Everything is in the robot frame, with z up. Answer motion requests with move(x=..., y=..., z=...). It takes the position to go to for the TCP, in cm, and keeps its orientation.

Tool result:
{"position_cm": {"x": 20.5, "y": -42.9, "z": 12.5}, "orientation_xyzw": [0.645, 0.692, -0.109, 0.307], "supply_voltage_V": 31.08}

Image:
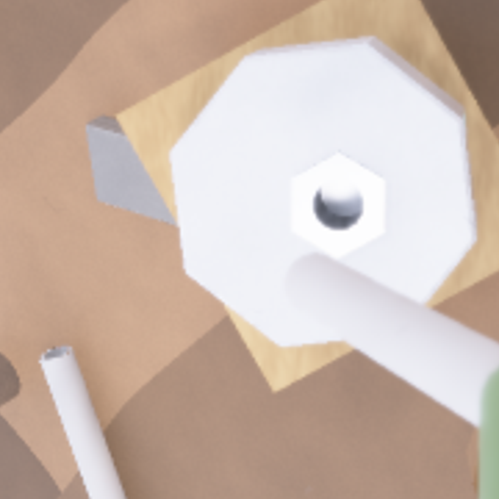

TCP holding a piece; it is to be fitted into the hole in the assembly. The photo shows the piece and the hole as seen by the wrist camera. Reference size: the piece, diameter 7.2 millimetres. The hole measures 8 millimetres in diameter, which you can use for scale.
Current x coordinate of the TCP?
20.5
